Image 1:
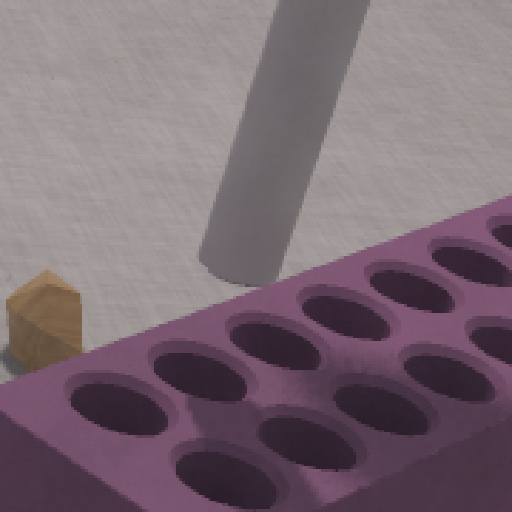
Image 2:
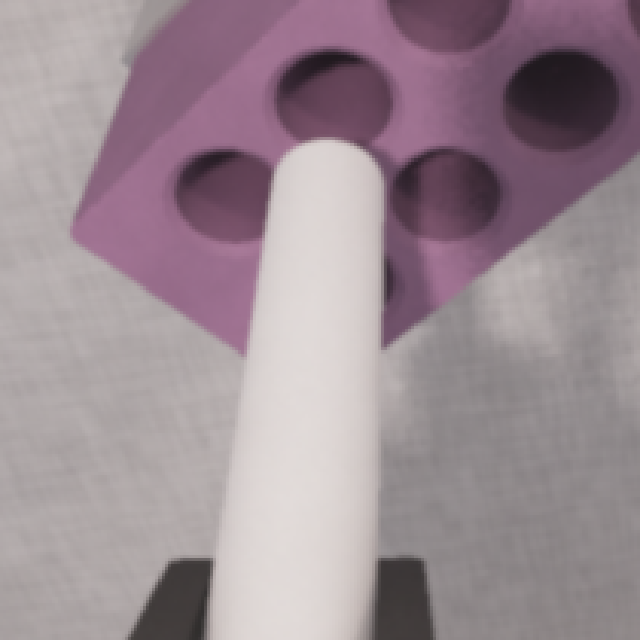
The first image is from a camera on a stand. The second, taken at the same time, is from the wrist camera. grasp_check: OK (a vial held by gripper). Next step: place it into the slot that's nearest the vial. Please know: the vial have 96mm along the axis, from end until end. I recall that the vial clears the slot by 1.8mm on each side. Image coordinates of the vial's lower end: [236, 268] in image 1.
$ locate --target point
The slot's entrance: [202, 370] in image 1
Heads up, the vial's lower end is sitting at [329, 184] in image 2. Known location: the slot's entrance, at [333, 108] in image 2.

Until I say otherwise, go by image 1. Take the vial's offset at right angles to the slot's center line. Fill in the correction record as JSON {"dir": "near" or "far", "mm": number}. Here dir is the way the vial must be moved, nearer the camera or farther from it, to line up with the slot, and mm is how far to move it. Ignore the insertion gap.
{"dir": "near", "mm": 1.1}
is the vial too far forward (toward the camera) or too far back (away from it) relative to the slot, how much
too far back, 1.1 mm
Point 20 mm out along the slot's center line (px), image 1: [227, 295]
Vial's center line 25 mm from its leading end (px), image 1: [268, 169]
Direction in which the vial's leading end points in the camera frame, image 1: [-0.17, 0.87, 0.46]
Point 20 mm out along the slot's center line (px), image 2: [328, 167]
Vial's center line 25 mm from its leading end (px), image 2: [321, 277]
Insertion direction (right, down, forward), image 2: [-0.02, -0.59, 0.80]
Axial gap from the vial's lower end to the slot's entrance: 26.5 mm
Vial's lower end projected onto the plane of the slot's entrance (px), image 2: [335, 104]
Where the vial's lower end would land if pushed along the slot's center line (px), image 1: [203, 368]
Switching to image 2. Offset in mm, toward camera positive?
1.0 mm
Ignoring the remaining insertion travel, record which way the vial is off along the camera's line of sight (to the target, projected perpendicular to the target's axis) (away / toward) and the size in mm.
Toward, 1.0 mm
